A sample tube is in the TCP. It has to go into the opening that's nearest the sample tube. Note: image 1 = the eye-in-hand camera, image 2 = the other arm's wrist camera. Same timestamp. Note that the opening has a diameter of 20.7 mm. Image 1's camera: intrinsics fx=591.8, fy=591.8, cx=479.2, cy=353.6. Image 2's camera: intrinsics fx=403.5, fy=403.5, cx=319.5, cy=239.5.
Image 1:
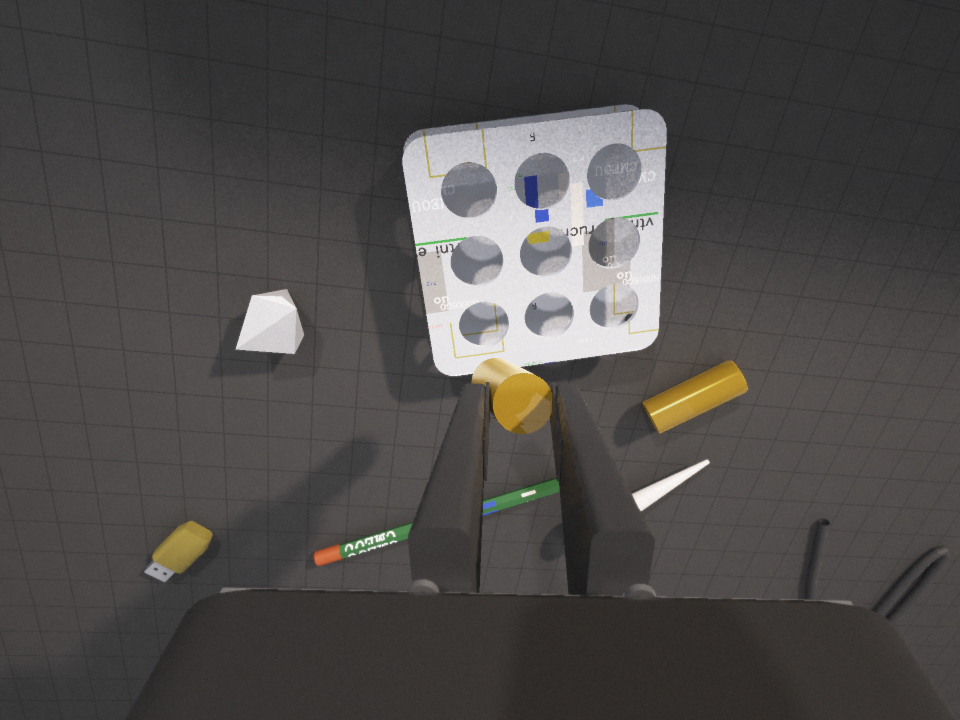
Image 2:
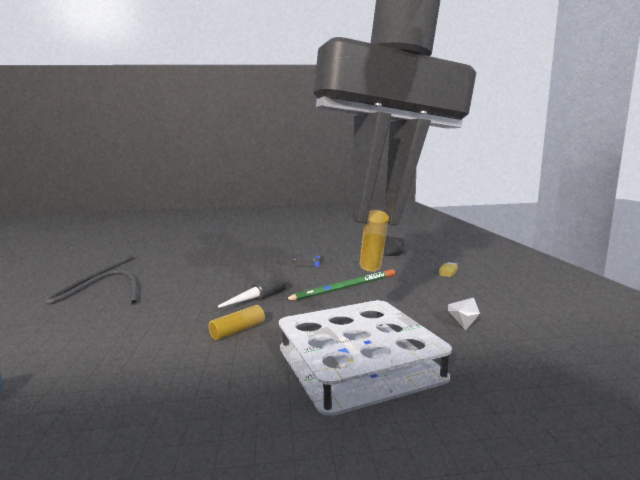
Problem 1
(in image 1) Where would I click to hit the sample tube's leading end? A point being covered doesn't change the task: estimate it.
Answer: (495, 381)
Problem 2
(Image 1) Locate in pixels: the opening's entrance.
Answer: (484, 325)
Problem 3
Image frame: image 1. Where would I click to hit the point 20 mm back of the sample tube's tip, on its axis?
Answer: (505, 389)
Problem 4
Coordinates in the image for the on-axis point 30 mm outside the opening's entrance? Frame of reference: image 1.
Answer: (492, 358)
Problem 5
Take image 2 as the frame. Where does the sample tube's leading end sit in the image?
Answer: (370, 265)
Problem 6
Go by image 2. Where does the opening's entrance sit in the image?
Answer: (371, 313)
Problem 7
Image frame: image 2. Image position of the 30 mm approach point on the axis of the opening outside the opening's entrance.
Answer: (372, 277)
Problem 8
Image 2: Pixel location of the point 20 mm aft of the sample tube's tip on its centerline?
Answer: (373, 245)
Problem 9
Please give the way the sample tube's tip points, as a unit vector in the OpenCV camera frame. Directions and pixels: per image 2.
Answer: [-0.03, 0.81, 0.58]
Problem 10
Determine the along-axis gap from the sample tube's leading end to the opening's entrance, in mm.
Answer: 39.0
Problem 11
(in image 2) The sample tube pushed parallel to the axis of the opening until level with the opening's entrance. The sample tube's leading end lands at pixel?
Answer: (370, 310)
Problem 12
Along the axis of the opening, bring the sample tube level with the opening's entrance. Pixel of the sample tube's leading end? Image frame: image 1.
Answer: (483, 334)
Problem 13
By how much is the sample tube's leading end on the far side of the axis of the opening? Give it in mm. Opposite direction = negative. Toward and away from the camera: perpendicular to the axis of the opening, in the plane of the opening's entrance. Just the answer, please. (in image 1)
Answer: 4.3
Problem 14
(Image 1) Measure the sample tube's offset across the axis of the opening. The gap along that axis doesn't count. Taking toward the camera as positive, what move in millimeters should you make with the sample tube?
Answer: 4.3 mm
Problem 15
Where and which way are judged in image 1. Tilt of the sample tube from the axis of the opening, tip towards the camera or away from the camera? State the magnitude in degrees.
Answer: 21 degrees away
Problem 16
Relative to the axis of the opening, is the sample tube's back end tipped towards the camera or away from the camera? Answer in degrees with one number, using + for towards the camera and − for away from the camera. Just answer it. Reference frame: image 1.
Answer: 21
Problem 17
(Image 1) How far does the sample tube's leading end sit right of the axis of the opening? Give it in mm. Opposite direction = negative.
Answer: -1.2
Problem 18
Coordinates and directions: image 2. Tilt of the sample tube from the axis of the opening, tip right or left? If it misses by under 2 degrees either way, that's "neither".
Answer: left
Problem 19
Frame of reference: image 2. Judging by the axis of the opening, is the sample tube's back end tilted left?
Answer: no
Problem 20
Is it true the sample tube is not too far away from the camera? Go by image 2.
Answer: No
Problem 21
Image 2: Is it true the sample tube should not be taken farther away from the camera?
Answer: Yes
